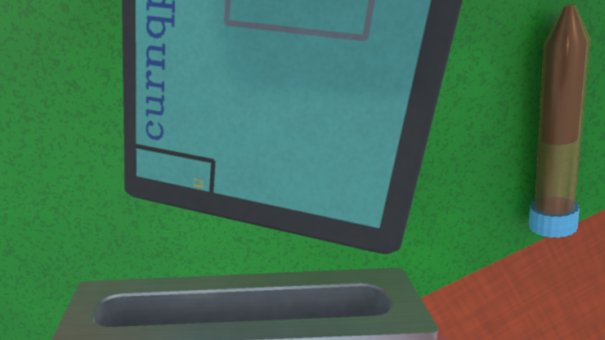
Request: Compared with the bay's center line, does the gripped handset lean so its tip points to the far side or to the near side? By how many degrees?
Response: 0°

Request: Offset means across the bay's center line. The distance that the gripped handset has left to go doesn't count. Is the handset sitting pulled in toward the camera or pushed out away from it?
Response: Pushed out away from the camera, 7.1 mm.

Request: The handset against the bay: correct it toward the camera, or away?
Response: toward the camera

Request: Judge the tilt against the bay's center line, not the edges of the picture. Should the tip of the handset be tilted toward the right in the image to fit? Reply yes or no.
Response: yes

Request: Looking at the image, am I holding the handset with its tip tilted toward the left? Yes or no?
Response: Yes

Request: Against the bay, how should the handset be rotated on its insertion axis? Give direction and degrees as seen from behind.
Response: Anticlockwise 21°

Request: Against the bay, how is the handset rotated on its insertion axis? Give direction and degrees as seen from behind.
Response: Clockwise 21°

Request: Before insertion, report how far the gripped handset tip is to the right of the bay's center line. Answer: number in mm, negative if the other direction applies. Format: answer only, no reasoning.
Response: 2.9

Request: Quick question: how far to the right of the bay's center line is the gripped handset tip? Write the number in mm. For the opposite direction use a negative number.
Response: 2.9
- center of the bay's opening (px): [241, 304]
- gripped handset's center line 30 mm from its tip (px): [271, 50]
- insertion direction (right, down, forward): [0.05, 0.90, 0.44]
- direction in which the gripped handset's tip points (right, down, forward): [-0.08, 0.90, 0.43]
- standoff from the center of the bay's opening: 14.6 mm
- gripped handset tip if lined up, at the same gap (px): [238, 235]
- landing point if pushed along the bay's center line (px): [255, 283]
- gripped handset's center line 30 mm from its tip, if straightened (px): [248, 49]
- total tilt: 7°
